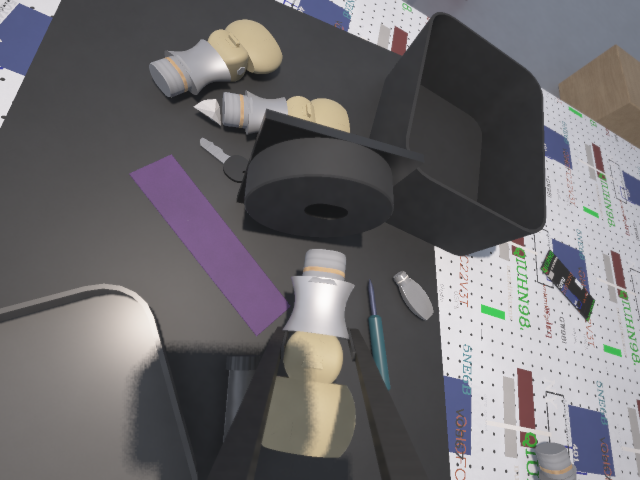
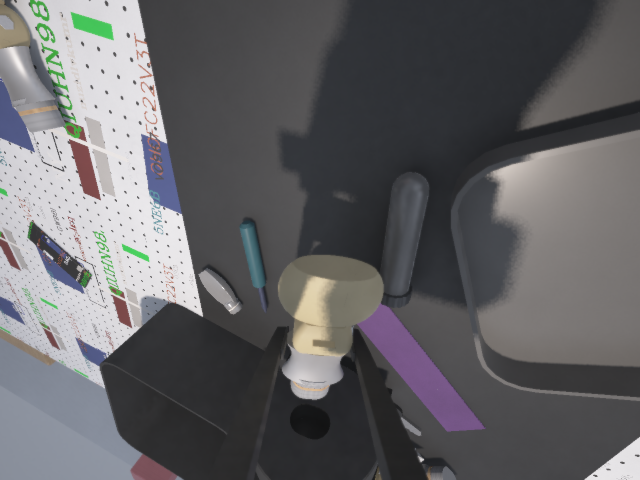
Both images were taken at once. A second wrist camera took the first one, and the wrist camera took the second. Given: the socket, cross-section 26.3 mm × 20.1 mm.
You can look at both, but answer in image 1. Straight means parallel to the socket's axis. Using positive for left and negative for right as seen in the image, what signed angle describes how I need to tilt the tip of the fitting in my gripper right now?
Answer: 6°
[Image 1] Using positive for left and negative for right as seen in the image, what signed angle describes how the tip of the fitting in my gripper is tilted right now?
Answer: -6°
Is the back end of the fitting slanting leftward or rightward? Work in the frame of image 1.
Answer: It slants leftward.
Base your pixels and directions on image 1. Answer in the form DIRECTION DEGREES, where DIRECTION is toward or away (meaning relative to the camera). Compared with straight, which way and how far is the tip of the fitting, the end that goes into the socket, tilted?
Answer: away 4
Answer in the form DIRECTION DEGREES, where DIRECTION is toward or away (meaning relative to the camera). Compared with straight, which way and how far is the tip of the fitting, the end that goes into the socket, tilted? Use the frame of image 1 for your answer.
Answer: away 4
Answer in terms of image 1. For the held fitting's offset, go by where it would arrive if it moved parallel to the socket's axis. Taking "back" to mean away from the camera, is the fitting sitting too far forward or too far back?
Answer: too far back
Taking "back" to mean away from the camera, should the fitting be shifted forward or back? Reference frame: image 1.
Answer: forward
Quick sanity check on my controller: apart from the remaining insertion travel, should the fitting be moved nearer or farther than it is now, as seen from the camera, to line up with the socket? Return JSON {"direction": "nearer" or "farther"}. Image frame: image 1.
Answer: {"direction": "nearer"}
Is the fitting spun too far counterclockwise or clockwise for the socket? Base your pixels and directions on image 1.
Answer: Counterclockwise
